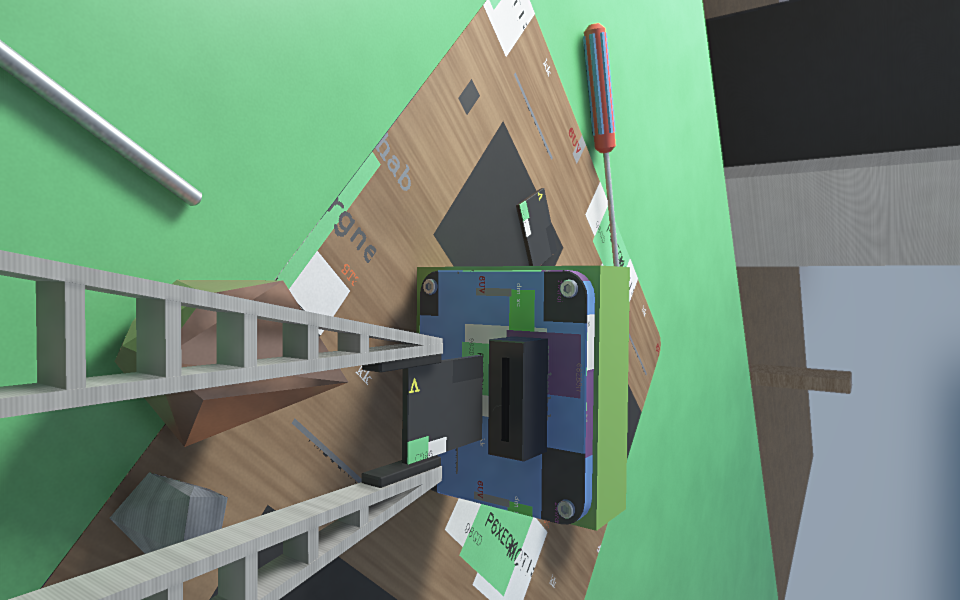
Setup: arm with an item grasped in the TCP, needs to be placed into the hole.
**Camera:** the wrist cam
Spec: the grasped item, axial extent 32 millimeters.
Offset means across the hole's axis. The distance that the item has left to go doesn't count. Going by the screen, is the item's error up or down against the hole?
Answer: The error is up on the screen.
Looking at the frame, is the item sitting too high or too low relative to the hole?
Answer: Too high
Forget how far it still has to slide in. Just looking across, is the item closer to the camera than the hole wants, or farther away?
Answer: farther away
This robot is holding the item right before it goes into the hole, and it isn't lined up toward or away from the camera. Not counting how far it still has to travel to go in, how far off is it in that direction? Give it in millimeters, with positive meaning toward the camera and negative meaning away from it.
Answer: -3 mm
